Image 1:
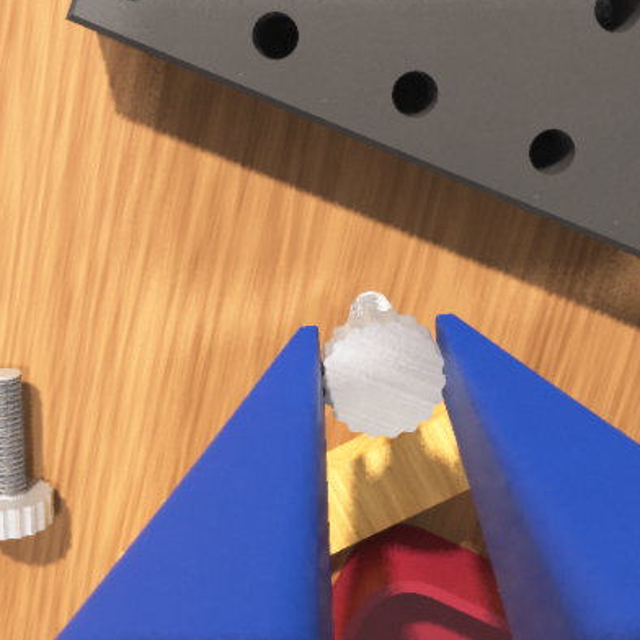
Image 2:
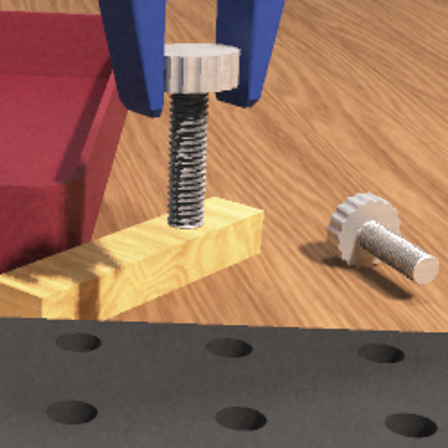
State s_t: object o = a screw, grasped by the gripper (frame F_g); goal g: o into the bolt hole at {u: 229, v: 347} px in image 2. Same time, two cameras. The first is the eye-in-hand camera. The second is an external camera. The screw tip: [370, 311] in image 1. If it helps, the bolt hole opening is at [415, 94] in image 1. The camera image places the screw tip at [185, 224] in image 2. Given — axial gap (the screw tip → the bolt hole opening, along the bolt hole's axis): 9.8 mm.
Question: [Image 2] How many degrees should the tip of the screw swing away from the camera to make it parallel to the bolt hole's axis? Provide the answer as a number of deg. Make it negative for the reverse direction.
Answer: 4
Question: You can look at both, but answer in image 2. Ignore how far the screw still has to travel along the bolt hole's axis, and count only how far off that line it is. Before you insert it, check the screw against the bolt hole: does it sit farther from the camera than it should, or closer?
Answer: Farther
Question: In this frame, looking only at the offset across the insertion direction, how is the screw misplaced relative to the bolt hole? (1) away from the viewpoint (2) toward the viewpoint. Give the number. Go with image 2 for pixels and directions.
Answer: 1
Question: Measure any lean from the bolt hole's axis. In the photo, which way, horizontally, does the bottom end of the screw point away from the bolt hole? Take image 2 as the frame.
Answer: Right
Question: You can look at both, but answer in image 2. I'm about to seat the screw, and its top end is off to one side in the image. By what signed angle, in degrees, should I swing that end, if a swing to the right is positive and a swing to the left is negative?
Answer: 3°
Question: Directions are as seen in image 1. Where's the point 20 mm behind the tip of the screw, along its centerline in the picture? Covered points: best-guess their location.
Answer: [377, 348]
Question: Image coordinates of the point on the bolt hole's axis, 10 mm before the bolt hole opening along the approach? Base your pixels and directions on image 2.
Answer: [234, 296]
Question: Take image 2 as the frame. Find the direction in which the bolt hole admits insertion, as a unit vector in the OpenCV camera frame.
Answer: [-0.02, 0.85, 0.52]
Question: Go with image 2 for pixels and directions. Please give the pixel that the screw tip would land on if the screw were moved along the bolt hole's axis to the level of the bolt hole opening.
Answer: [182, 269]
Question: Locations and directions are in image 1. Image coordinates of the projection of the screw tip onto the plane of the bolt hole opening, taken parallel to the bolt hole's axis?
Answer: [368, 299]
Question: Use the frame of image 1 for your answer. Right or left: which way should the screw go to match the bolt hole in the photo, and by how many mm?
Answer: Right, 8.0 mm
